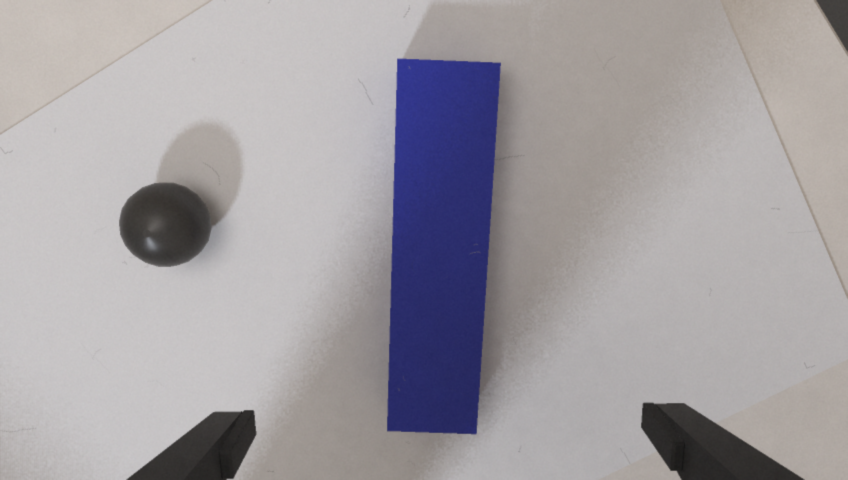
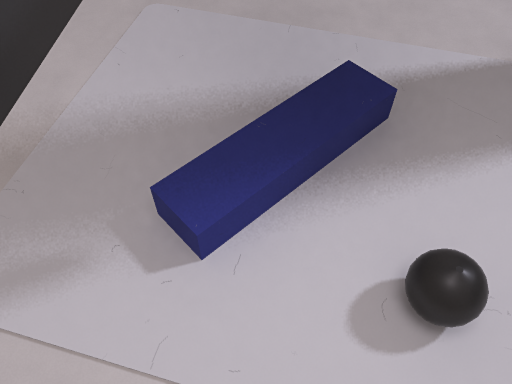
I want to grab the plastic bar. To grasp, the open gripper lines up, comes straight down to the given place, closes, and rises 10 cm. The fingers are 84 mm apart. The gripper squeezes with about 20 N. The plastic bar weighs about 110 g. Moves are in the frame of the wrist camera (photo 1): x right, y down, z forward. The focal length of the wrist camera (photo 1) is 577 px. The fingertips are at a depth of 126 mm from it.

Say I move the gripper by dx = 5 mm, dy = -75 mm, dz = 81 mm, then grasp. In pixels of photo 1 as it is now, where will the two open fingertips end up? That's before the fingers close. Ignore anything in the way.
(337, 140) and (571, 135)

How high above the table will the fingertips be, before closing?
27 mm

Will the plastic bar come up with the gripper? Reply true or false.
false
